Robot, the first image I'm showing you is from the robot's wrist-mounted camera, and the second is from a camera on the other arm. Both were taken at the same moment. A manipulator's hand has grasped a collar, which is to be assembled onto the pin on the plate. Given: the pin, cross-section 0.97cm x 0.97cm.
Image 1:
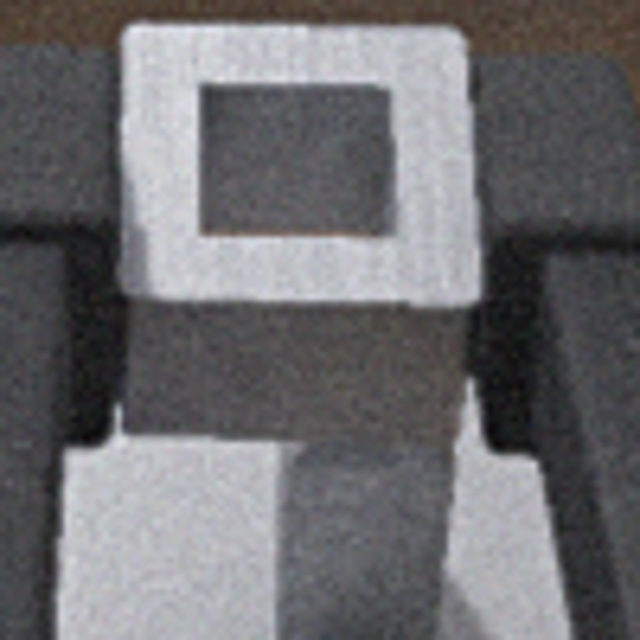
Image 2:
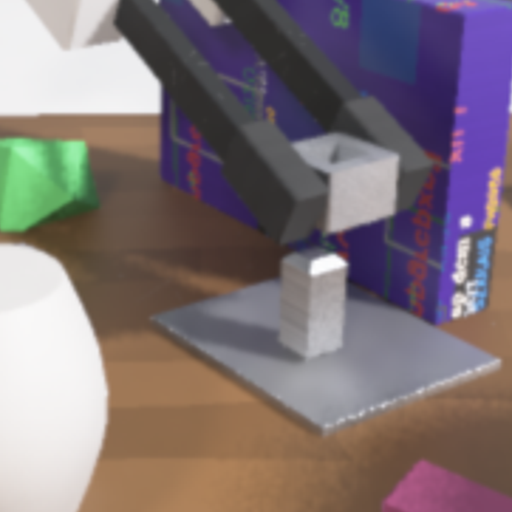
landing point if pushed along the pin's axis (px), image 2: [330, 247]
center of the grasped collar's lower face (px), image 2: [332, 210]

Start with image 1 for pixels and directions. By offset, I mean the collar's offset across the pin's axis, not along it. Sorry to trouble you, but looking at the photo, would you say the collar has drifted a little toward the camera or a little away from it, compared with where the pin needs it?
toward

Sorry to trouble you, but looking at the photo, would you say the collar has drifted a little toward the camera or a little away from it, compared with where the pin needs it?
toward
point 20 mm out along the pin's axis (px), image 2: [318, 163]
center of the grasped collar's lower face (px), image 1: [287, 305]
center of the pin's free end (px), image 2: [314, 253]
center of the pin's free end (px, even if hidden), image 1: [371, 381]
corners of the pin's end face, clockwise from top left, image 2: [294, 252], [316, 246], [334, 255], [312, 261]
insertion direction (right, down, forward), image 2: [0.00, 0.89, 0.45]

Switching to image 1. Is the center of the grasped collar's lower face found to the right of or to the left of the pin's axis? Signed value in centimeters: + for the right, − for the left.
-0.51

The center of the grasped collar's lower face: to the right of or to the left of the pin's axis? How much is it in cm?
left, 0.51 cm
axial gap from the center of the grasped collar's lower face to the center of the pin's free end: 0.82 cm
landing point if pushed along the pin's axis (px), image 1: [281, 391]

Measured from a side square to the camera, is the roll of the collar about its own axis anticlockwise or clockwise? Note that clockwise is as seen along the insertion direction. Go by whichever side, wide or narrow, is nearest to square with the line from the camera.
anticlockwise
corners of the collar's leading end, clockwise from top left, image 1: [123, 171], [446, 178], [462, 448], [117, 441]
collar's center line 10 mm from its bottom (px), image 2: [334, 165]
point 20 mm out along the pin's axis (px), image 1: [391, 162]
